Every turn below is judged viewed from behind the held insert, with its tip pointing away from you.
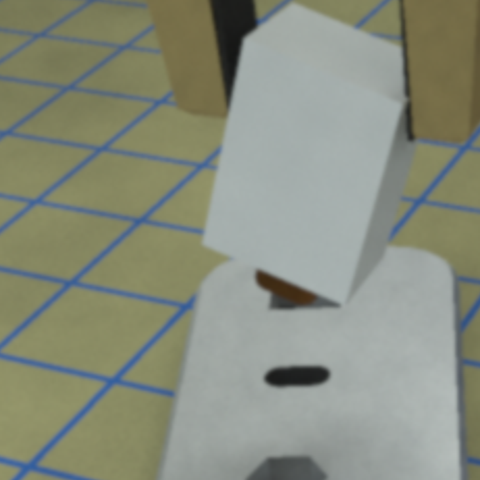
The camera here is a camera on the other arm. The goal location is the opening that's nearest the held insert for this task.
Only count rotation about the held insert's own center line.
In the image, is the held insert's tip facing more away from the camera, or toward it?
Away
